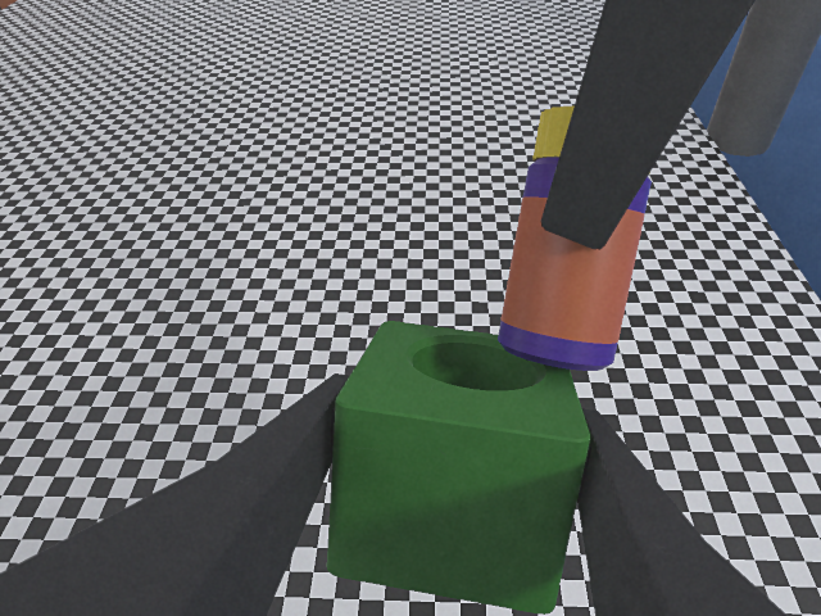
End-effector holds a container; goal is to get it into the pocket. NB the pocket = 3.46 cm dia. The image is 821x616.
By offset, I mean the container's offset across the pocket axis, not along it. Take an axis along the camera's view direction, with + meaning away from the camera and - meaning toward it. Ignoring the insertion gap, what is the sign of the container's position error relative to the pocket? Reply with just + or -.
+
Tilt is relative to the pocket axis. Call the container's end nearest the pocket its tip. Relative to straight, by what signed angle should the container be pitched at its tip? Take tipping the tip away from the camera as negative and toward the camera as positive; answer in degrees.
-10°
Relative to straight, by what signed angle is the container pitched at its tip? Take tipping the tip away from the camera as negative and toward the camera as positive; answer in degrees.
+10°
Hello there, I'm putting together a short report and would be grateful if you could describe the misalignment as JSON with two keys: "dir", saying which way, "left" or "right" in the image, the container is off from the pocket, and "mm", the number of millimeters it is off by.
{"dir": "right", "mm": 21}
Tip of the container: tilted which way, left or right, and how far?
2° to the left
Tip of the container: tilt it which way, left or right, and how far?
2° to the right
